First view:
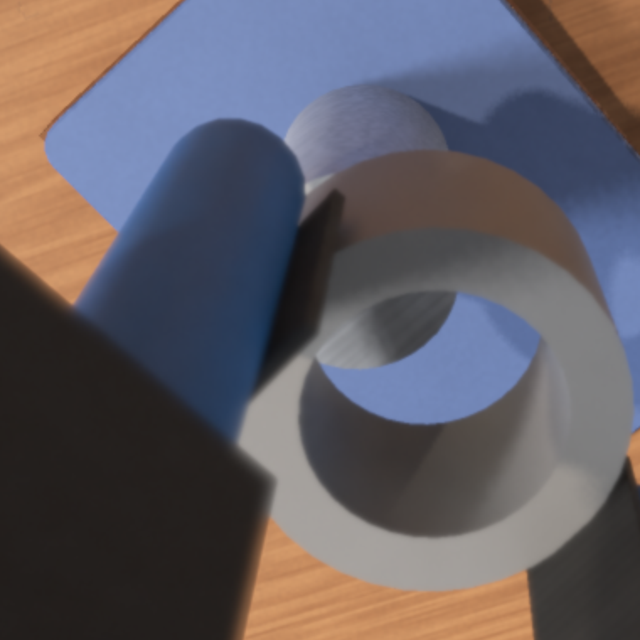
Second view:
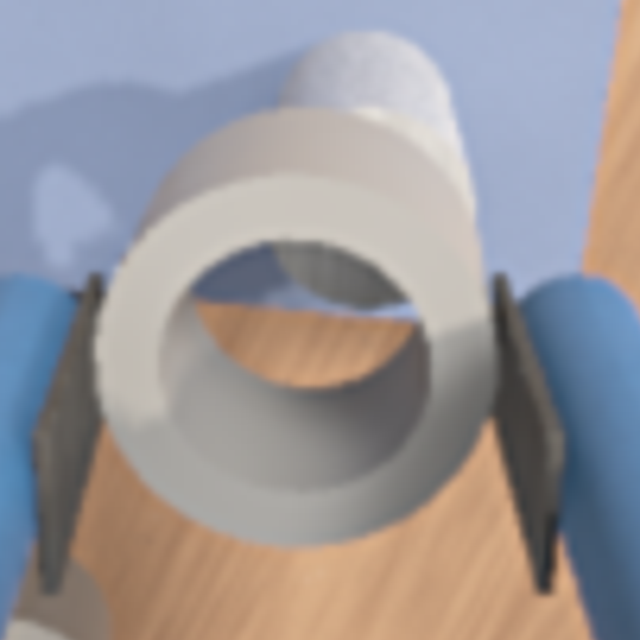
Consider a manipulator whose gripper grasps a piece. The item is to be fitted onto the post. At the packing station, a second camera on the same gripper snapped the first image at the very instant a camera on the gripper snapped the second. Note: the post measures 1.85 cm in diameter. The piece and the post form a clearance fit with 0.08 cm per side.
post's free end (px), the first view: (356, 272)
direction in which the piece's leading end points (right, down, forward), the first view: [-0.04, -0.39, 0.92]
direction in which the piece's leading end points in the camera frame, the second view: [0.05, -0.36, 0.93]
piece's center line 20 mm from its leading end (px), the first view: (434, 415)
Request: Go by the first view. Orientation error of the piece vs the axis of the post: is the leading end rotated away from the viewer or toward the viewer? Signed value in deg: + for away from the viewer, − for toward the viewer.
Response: -1.0
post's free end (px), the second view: (369, 211)
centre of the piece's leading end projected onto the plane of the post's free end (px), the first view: (424, 285)
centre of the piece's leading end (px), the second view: (307, 276)
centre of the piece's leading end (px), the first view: (425, 316)
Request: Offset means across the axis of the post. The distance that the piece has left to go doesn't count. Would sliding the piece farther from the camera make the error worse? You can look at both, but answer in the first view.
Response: Yes
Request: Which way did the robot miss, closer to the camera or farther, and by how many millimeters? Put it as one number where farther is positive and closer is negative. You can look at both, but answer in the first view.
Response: +1.0 mm
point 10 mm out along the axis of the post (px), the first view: (352, 311)
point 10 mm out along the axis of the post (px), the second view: (371, 247)
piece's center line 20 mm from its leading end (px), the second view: (295, 367)
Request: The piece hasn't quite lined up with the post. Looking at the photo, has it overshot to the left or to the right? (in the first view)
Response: It has overshot to the right.
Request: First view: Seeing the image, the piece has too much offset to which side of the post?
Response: The right
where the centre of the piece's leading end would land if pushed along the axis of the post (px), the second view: (309, 247)
